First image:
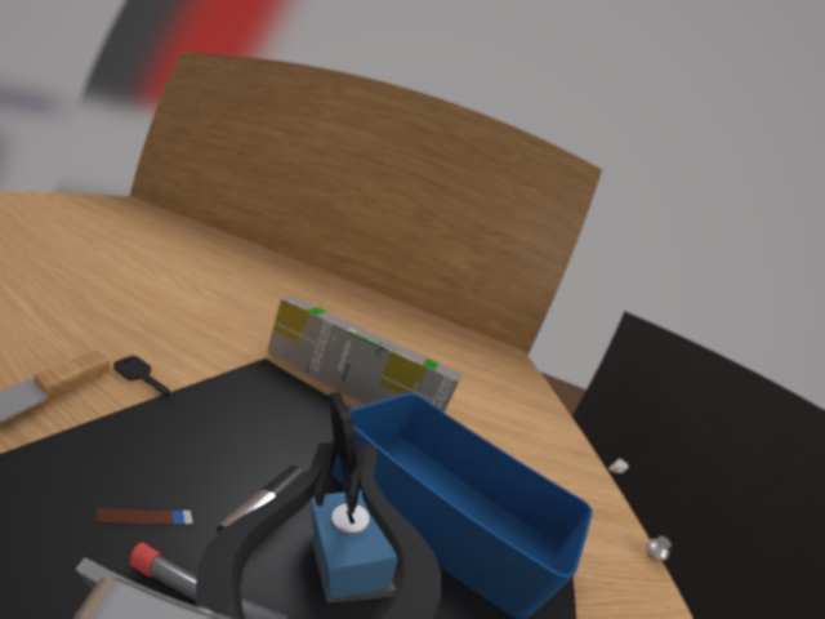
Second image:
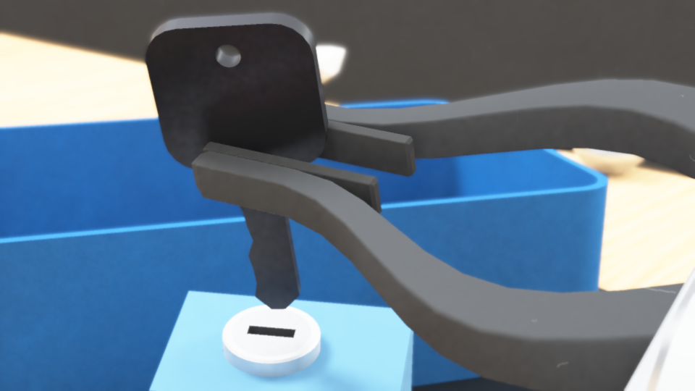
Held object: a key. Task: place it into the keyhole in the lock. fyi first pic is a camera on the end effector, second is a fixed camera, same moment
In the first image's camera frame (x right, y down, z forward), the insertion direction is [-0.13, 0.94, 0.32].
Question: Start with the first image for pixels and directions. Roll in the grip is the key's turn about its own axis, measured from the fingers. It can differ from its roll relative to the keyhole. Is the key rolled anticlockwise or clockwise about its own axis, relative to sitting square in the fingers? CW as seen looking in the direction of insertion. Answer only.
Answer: anticlockwise
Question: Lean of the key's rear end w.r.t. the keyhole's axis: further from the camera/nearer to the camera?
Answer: further
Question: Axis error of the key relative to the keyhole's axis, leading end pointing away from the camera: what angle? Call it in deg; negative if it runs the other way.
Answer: -5
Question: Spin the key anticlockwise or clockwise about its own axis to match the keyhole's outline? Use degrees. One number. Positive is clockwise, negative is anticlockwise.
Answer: 1
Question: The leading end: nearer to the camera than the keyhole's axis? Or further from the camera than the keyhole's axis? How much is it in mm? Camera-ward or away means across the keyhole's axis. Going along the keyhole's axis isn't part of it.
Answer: 1.8 mm nearer
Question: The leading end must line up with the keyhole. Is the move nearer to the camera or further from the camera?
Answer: further
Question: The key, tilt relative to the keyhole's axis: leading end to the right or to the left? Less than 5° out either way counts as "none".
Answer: right
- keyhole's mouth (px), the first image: (350, 517)
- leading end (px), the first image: (350, 511)
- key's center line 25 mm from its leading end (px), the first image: (346, 470)
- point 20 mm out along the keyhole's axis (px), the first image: (352, 489)
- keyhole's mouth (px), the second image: (271, 331)
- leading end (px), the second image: (279, 305)
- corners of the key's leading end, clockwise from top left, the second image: (273, 300), (287, 300), (285, 309), (271, 309)
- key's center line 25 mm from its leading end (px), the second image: (257, 190)
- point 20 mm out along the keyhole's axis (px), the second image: (269, 238)
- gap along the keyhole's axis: 6.5 mm
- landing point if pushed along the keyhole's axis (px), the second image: (280, 334)
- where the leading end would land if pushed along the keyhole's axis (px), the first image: (350, 520)
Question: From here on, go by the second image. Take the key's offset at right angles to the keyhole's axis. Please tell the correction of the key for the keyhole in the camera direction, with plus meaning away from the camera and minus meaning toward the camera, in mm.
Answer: +0.9 mm
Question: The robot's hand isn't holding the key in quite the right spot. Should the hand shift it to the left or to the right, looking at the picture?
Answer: It should shift it to the left.
